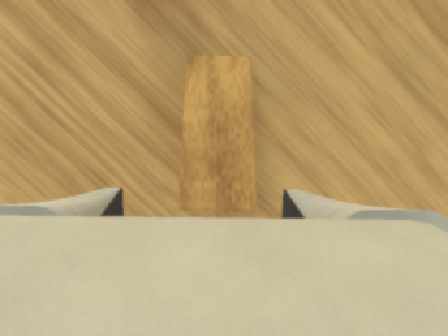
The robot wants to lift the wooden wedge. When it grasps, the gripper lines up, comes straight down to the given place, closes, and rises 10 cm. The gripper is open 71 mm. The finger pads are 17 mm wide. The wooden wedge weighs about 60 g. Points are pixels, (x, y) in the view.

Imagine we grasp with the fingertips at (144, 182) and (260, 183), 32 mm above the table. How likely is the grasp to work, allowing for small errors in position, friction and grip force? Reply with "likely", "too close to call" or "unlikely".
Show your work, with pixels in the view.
Way in: clear.
The fingers overlap it by 17 mm from their tips.
Width at the pads: 44 mm
Once gripped, the pads press on it head-on.
Weight: about 60 g
Center of mass: (216, 142), 22 mm horizontally from the middle of where it's gripped
The pads can hold that.
Answer: likely
